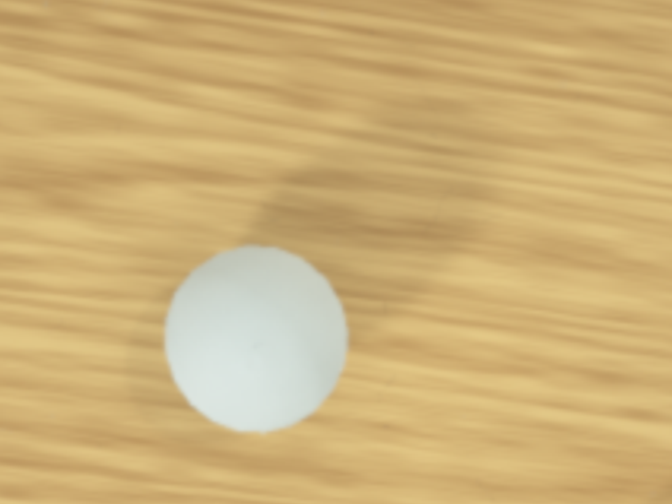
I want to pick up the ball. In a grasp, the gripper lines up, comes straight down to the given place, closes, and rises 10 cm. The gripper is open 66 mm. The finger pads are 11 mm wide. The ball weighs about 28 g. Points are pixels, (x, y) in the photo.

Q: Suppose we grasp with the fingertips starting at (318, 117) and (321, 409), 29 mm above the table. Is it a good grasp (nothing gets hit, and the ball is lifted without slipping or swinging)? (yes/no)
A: no
